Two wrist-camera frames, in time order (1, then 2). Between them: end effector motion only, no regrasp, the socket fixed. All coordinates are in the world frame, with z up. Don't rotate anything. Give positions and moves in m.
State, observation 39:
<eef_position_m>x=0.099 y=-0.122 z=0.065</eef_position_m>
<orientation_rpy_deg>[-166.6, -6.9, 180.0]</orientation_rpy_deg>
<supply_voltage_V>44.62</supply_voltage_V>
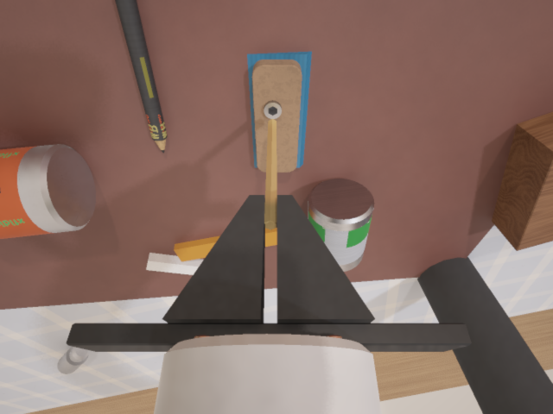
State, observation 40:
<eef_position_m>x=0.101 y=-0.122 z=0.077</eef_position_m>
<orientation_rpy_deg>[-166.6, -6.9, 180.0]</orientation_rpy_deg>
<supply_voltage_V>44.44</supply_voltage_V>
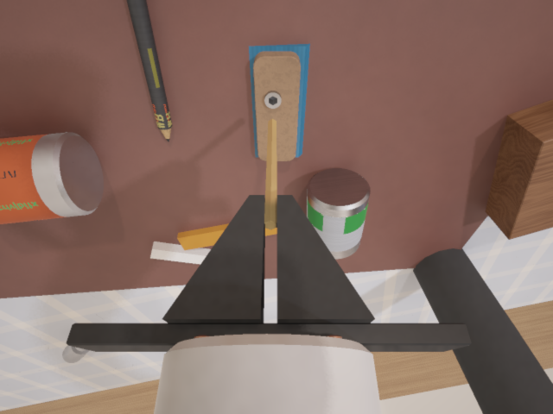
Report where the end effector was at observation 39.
x=0.099 y=-0.122 z=0.065
